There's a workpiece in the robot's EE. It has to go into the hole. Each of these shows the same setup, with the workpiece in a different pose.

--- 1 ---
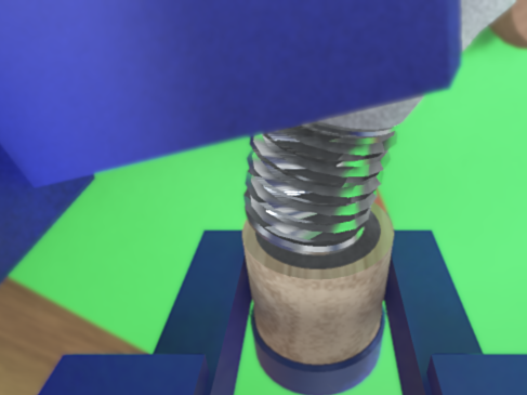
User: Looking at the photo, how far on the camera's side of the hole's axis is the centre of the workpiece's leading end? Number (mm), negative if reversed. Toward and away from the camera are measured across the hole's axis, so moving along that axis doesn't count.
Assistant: 0

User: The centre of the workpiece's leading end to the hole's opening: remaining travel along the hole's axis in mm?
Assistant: 3 mm

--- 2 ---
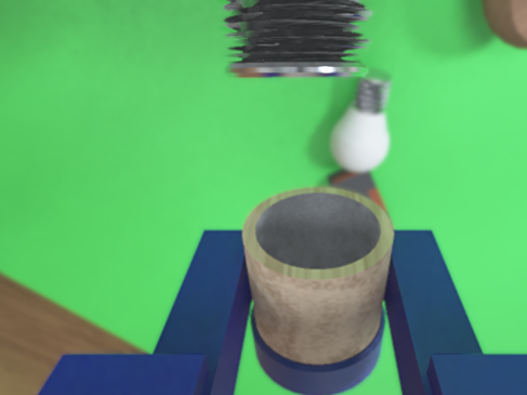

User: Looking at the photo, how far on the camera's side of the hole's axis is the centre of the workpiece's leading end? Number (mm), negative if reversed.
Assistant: -6

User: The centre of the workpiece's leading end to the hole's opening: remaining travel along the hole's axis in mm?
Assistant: 29 mm

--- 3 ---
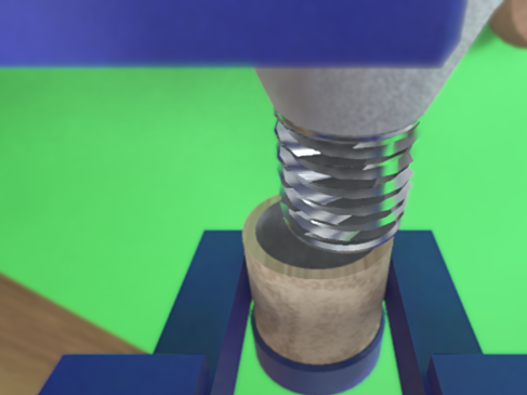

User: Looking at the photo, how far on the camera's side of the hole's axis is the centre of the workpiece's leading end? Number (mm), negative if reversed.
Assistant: -2

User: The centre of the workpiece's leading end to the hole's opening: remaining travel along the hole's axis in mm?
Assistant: 3 mm

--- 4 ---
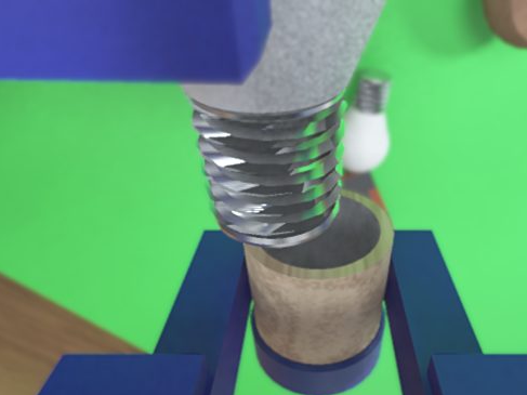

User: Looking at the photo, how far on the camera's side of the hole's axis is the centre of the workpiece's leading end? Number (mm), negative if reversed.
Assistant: 0

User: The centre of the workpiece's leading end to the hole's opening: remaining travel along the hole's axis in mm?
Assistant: 6 mm
